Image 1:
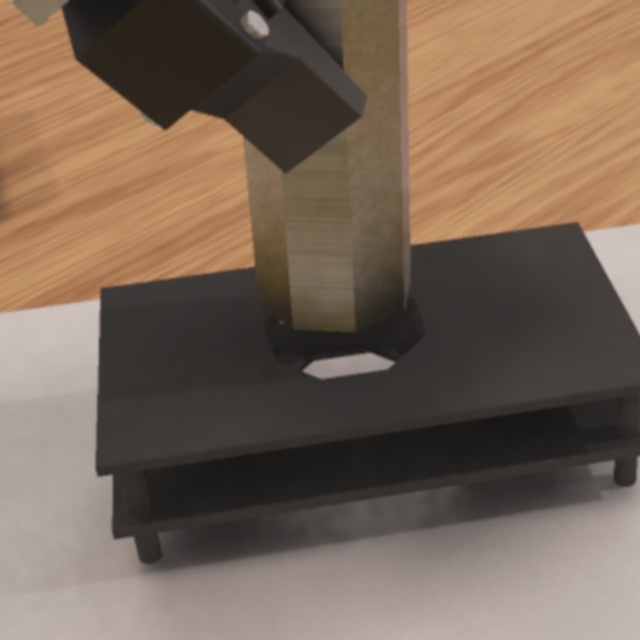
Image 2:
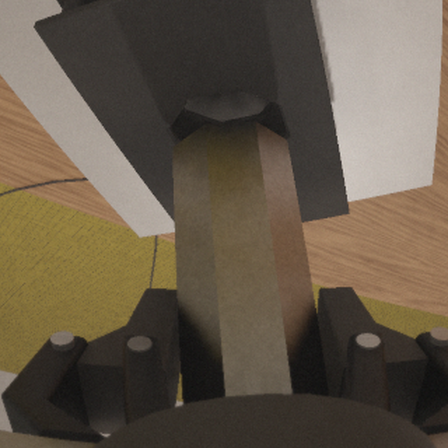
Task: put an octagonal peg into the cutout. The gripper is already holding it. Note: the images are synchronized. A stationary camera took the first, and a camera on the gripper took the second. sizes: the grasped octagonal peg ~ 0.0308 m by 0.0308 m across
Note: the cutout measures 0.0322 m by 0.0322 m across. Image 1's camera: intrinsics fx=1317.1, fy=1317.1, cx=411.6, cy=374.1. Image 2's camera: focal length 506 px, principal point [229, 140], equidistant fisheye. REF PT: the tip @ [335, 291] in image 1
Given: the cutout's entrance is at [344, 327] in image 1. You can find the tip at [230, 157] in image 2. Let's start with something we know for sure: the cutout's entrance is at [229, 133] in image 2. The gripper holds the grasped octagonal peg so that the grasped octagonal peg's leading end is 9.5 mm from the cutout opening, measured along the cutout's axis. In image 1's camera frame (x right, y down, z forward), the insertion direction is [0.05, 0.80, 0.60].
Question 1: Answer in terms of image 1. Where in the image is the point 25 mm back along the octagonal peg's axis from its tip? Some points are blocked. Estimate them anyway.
[330, 185]
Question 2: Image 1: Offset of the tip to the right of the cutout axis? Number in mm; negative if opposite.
-1
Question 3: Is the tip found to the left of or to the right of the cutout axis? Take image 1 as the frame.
Left
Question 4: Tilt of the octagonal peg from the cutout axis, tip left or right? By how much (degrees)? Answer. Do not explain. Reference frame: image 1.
2.6° left
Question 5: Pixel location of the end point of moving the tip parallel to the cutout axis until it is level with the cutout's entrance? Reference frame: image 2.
[228, 130]
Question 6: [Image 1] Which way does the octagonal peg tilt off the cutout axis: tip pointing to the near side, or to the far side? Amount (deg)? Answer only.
2.3° to the near side
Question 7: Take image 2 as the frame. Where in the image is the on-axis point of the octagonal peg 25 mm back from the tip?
[238, 238]
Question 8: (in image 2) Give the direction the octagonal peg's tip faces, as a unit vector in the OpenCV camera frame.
[-0.08, -0.80, 0.59]
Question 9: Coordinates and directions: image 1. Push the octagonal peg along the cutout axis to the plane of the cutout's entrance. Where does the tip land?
[339, 328]
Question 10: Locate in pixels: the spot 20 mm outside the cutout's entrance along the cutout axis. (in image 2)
[231, 190]
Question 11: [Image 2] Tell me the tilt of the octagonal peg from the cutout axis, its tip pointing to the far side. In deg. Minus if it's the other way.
-2.2
